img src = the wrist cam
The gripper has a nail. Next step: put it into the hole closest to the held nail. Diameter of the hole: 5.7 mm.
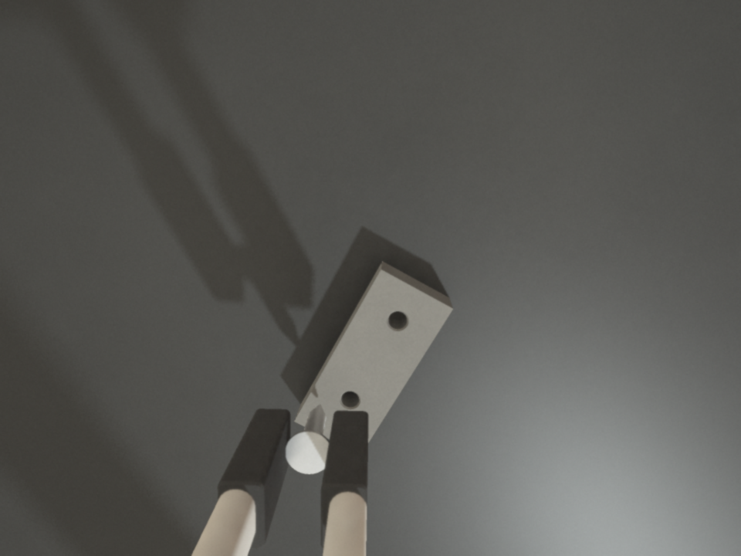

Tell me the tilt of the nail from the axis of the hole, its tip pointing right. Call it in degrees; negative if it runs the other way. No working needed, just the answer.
-2.0
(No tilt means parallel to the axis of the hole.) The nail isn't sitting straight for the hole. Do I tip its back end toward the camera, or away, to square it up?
Away
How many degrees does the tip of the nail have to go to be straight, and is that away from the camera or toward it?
4.9°, toward the camera
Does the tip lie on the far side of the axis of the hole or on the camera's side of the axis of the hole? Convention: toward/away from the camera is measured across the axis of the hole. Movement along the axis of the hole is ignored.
Far side
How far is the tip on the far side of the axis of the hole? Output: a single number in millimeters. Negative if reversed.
+3.3
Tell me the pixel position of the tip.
(319, 405)
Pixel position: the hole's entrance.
(350, 400)
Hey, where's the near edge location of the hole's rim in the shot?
(352, 392)
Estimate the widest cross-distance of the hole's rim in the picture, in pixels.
18
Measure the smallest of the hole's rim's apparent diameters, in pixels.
16
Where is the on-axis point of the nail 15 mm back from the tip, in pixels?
(314, 428)
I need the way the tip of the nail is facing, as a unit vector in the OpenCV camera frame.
[0.00, -0.19, 0.98]
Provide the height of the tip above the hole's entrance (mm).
2.0
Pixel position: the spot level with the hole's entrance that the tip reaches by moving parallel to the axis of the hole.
(320, 402)
